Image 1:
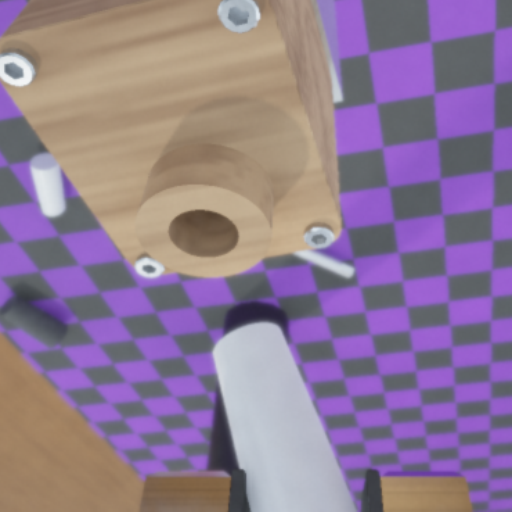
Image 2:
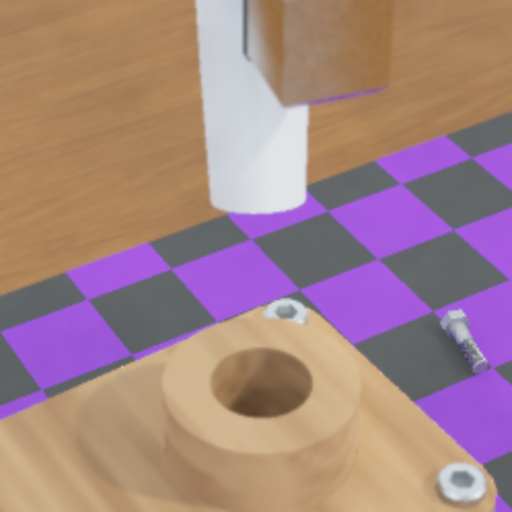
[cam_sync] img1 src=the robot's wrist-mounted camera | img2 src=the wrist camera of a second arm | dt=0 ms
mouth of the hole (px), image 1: (203, 234)
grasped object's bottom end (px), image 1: (247, 343)
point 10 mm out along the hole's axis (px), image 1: (196, 274)
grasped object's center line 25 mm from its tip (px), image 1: (296, 491)
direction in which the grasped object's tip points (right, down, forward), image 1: [-0.35, -0.69, 0.63]
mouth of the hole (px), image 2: (261, 382)
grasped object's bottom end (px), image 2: (258, 200)
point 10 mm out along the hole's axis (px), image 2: (261, 326)
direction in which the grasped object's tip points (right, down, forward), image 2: [0.04, 0.94, 0.34]
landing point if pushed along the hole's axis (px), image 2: (257, 330)
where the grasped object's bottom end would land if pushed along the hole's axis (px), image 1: (256, 244)
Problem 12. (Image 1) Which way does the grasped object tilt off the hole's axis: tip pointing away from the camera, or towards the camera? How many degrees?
towards, 2°
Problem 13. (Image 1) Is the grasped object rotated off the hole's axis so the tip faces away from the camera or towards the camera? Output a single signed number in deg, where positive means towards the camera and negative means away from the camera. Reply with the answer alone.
2
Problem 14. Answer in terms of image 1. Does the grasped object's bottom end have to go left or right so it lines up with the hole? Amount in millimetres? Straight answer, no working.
left, 11 mm
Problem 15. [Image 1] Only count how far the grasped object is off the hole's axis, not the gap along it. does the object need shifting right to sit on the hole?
no
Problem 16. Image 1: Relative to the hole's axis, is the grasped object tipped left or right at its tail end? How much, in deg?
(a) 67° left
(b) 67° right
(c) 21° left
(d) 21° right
d
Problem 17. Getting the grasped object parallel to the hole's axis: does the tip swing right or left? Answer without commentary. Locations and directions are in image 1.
right
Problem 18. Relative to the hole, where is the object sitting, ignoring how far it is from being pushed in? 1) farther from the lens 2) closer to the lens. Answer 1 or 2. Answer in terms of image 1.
1
